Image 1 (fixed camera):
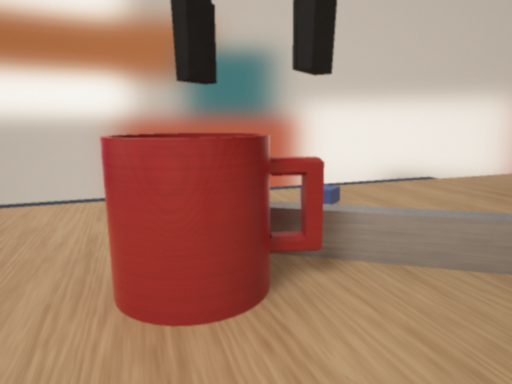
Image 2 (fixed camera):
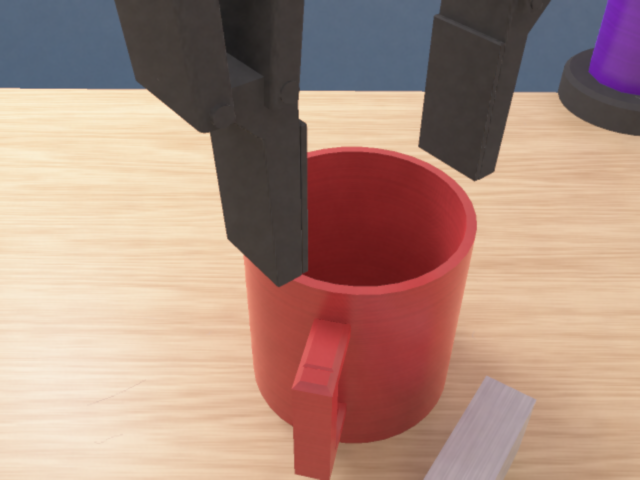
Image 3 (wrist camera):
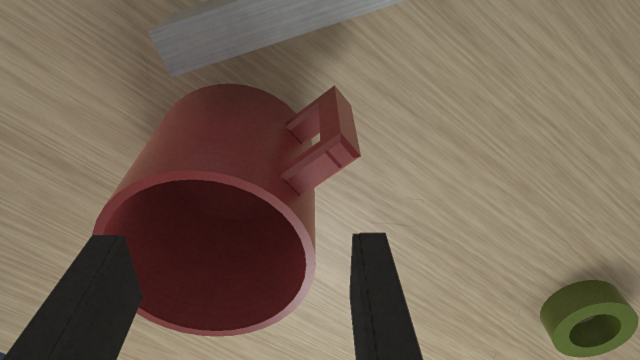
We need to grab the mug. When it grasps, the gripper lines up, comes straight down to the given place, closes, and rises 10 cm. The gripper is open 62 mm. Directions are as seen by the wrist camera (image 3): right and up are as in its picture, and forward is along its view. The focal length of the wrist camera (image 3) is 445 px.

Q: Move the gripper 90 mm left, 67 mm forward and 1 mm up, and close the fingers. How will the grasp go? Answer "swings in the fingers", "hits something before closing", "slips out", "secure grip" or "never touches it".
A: hits something before closing

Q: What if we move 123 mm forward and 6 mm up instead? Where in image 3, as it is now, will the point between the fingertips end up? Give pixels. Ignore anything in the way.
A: [280, 213]

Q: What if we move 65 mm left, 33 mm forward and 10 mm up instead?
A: [78, 221]
